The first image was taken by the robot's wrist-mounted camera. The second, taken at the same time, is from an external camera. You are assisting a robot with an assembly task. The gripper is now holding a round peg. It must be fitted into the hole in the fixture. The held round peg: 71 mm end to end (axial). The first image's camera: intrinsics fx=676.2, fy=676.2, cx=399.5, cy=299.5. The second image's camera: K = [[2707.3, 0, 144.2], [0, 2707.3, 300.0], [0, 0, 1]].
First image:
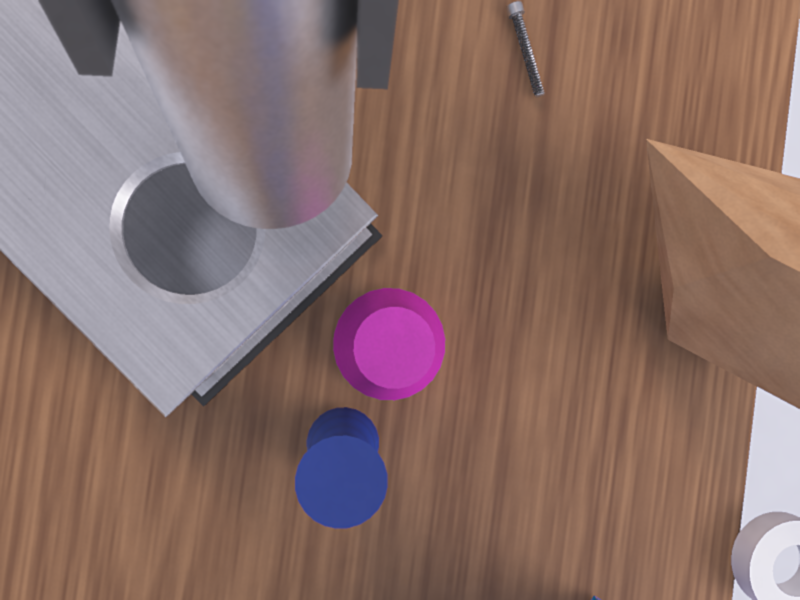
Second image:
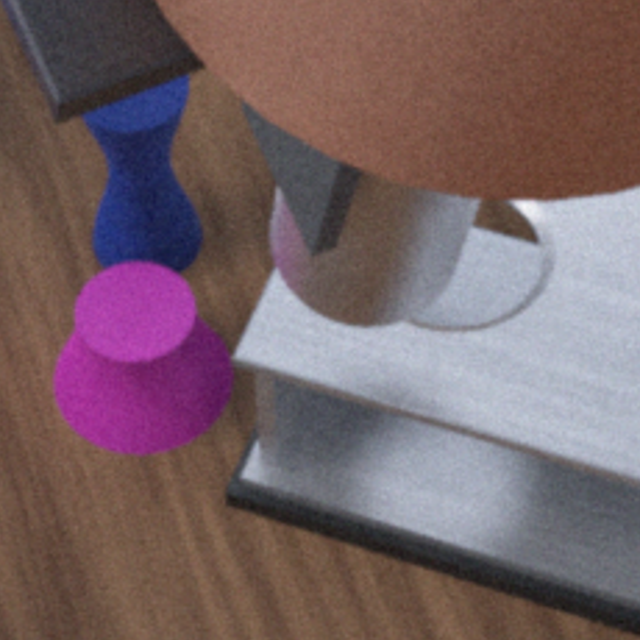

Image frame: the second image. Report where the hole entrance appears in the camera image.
[452, 248]

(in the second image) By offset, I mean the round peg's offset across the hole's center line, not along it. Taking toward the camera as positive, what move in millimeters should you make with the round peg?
-17.6 mm

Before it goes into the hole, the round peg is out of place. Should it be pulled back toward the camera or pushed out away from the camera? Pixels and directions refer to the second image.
Pushed out

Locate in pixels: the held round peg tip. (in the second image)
[365, 238]

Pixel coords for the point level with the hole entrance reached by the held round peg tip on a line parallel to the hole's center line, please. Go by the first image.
[285, 183]

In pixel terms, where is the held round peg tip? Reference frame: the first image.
[271, 154]

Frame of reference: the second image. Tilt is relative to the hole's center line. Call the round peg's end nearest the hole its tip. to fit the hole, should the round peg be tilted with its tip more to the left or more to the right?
right

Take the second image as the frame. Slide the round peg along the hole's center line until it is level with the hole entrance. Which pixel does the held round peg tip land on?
[365, 340]

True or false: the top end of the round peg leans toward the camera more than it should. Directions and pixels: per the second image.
True

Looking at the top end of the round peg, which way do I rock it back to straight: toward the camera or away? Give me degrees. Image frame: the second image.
Away from the camera, 14°

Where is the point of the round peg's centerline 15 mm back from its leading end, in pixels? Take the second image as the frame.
[376, 197]

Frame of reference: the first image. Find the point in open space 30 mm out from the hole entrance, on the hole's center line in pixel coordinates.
[144, 204]

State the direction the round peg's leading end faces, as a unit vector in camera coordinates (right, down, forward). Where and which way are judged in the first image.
[-0.09, 0.28, 0.96]

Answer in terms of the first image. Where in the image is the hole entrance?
[188, 227]

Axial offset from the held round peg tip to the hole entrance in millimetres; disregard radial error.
25.9 mm

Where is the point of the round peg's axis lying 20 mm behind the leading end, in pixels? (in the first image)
[258, 85]

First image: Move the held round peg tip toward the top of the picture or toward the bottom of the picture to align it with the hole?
down

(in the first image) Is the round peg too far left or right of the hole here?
right

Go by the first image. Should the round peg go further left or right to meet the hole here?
left
